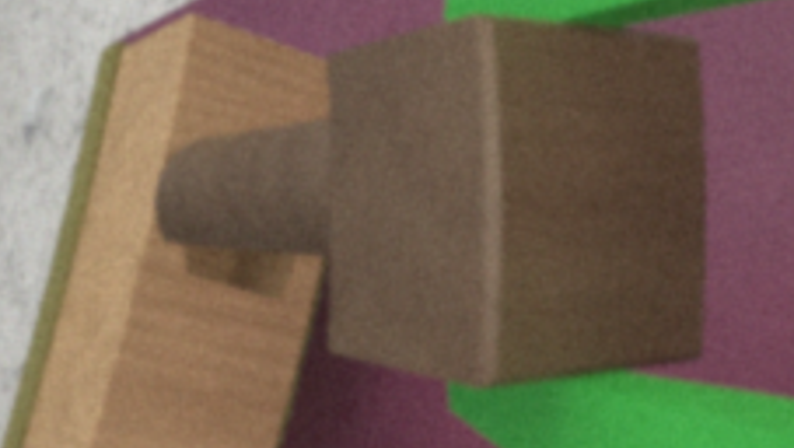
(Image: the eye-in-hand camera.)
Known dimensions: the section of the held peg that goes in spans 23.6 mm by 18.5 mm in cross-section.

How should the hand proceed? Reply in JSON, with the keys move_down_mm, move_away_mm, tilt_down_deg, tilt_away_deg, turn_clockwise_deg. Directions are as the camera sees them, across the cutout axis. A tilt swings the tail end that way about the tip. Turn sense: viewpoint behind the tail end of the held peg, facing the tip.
{"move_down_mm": 8.6, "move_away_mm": 8.5, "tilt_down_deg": -2, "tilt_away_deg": 0, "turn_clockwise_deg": 15}

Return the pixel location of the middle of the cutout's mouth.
(241,251)

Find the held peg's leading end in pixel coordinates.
(213,203)

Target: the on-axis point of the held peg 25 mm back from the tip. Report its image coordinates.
(277,203)

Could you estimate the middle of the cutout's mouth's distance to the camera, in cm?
20.1 cm

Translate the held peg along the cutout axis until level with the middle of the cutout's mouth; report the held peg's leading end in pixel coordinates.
(199,205)

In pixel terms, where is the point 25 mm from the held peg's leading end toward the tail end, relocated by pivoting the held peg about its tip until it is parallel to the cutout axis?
(277,198)

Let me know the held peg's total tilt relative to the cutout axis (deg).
2

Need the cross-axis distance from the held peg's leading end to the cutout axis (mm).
12
